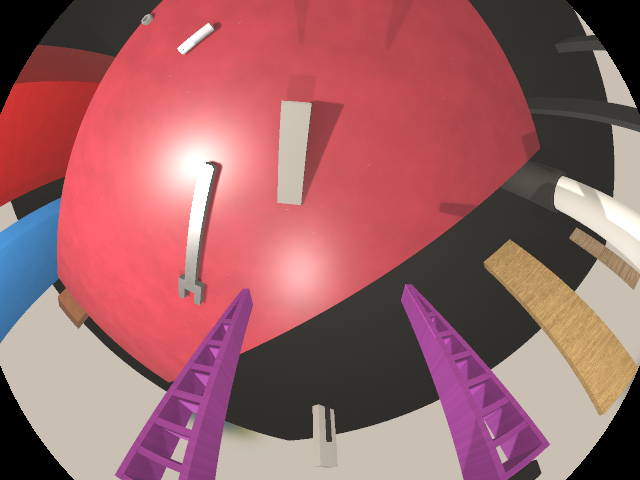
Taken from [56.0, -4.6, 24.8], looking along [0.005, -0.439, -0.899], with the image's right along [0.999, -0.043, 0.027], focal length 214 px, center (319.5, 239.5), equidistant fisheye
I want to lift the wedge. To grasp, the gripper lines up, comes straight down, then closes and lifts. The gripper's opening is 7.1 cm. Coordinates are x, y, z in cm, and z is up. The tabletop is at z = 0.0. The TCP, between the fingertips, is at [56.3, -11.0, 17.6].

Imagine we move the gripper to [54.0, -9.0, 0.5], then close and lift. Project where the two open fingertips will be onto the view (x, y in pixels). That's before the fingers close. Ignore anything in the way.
[268, 183] and [330, 182]

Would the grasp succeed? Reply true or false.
true

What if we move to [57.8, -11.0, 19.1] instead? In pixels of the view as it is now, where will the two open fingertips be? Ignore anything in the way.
[280, 321] and [444, 309]

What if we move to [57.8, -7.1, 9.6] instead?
[292, 177] and [389, 178]

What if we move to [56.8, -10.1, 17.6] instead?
[257, 280] and [416, 276]

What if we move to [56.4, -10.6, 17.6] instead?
[252, 290] and [407, 286]
